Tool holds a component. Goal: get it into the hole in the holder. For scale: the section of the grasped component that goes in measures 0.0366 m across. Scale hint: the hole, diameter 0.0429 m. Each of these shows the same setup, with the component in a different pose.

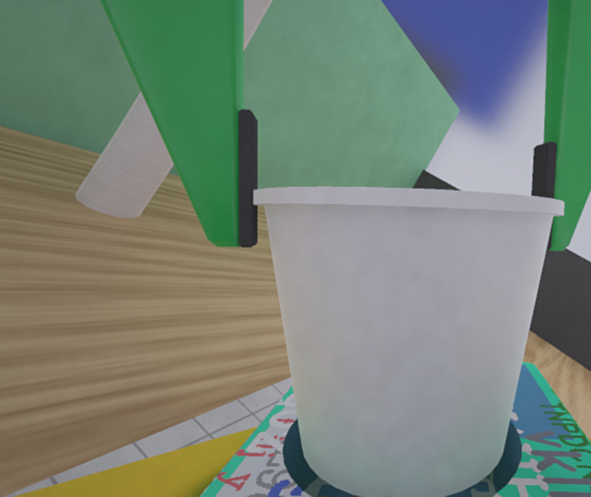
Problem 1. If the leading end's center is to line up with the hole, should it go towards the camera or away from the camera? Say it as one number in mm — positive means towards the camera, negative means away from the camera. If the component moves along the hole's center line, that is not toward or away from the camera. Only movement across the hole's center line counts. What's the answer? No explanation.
0.0
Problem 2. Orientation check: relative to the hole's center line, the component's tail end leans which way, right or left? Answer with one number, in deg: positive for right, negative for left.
0
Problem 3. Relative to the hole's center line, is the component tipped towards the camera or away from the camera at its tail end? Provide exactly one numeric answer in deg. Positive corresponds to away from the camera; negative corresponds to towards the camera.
0

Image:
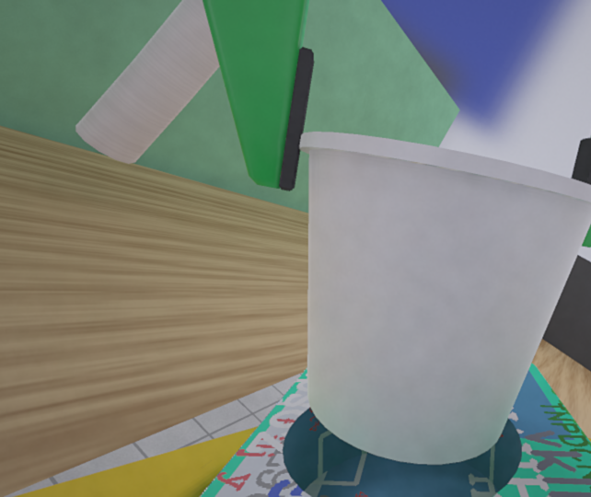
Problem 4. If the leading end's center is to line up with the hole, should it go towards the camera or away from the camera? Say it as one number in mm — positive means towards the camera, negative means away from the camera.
1.4
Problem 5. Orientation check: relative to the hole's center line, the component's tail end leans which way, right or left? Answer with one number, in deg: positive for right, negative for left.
9
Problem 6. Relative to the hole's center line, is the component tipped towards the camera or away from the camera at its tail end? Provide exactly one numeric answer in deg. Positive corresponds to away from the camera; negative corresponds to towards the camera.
-3

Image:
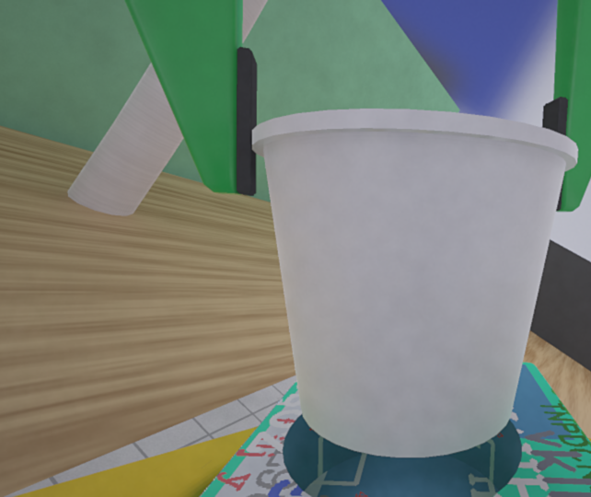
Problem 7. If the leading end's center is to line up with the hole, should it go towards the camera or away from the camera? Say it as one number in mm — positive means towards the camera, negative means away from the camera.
-2.3
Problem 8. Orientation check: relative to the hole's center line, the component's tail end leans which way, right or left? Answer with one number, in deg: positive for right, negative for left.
0
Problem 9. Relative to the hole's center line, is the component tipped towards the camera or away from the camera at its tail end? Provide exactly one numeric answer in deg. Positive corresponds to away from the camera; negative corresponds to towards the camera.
0

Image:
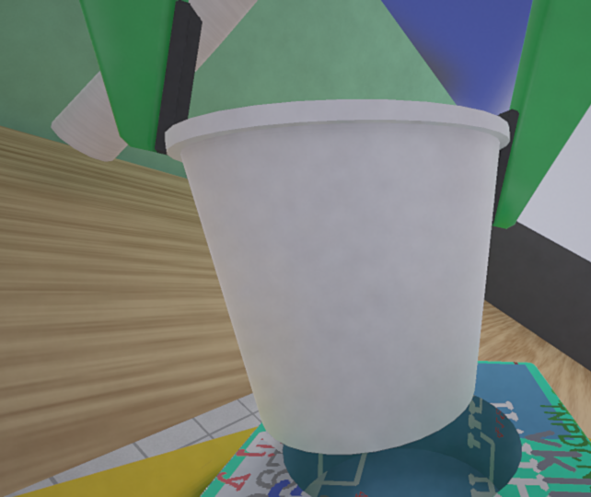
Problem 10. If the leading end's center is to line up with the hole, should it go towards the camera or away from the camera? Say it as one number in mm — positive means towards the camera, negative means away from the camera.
-1.9
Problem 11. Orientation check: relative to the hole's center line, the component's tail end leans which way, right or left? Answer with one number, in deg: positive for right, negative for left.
-6
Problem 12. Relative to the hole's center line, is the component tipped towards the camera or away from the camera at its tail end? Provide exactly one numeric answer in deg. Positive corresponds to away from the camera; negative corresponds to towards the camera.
-2

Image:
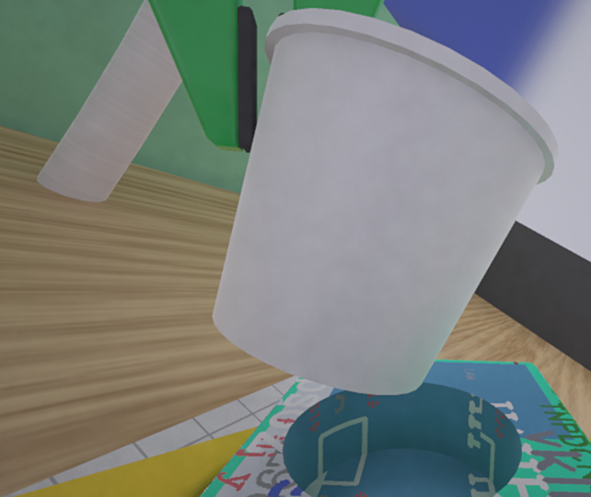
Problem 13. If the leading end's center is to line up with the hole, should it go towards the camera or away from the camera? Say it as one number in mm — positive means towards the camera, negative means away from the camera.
-1.0
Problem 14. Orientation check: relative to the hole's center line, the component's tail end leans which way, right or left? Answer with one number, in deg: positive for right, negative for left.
20
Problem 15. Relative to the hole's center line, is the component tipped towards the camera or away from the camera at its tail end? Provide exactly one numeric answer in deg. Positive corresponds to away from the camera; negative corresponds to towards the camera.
3

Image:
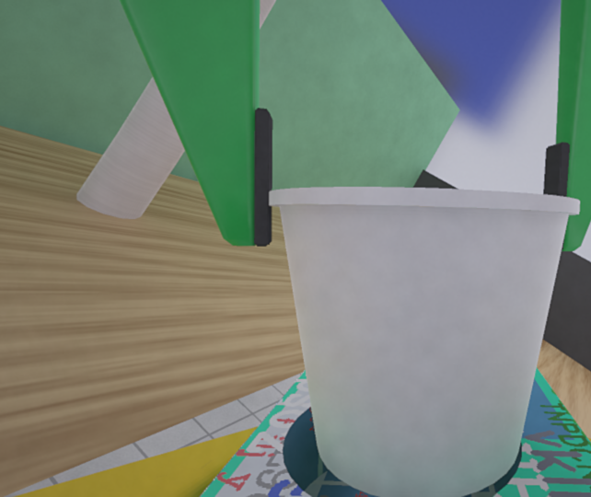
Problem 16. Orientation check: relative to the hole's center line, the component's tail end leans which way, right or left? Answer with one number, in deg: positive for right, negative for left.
0
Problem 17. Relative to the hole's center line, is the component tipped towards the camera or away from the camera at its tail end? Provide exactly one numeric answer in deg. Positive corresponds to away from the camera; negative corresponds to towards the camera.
0

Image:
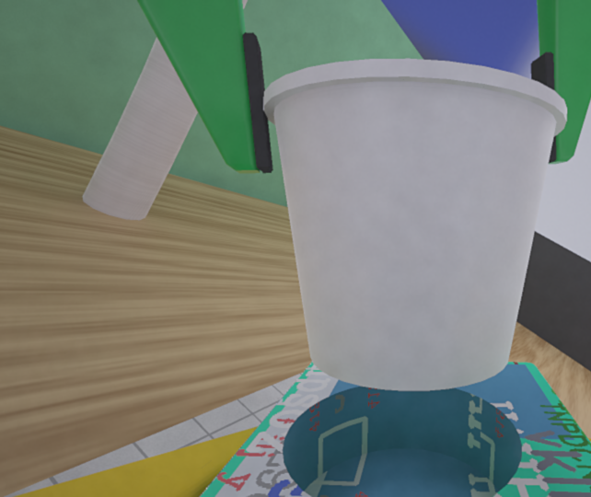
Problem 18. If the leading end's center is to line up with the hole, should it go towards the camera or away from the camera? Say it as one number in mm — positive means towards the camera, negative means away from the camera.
2.3
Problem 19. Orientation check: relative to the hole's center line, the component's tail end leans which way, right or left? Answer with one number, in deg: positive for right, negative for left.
0
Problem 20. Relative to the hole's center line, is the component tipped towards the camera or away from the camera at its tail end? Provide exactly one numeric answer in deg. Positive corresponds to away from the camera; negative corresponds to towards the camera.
0

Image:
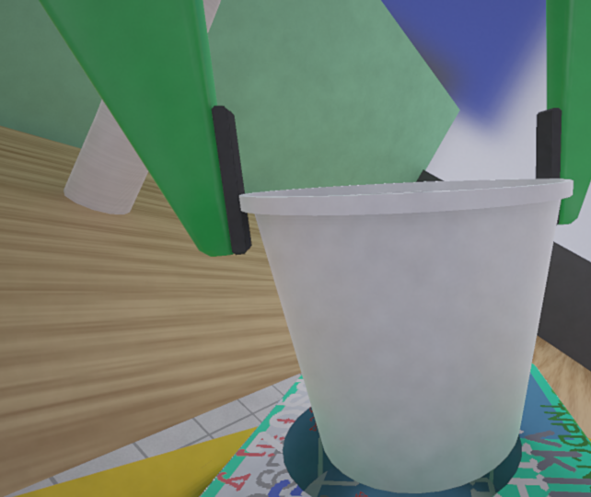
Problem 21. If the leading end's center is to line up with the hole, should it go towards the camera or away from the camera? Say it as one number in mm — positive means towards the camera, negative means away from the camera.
1.0
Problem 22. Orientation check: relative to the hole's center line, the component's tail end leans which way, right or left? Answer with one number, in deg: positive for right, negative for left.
-5
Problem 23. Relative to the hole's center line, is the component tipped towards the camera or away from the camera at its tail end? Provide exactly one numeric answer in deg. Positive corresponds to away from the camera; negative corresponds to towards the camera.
-7
